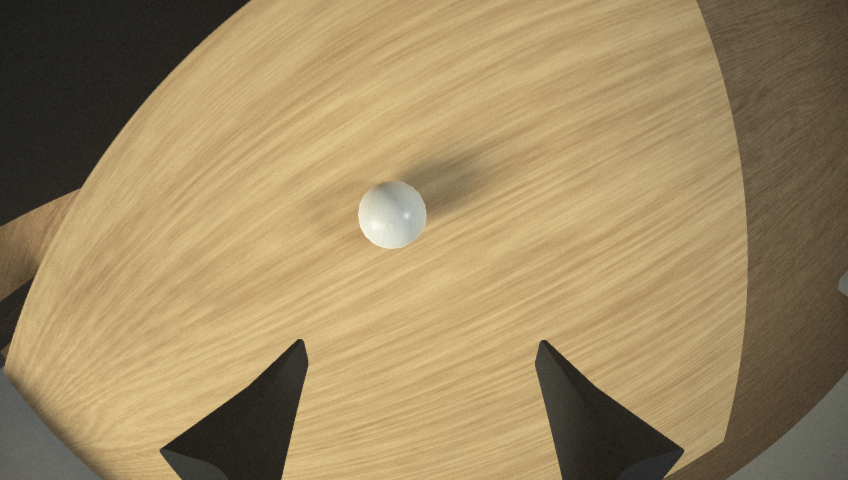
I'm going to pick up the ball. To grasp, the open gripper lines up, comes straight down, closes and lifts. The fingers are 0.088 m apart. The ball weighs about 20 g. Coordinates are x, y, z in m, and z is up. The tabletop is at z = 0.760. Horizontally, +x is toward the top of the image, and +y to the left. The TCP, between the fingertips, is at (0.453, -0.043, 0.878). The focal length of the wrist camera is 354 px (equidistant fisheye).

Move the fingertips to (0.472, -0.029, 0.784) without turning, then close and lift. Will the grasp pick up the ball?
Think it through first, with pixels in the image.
Open fingertips: (323, 221) and (471, 221)
Their height above the table: 0.024 m
Way in: clear.
The fingers overlap it by 0.016 m from their tips.
Width at the pads: 0.038 m
Once gripped, the pads press on it about 10° from head-on.
Weight: about 20 g
Center of mass: (392, 214), 0.003 m horizontally from the middle of where it's gripped
The pads can hold that.
Answer: Yes

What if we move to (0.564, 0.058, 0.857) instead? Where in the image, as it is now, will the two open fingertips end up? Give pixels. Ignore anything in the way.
(98, 89) and (256, 47)

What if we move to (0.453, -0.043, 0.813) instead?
(339, 272) and (503, 273)
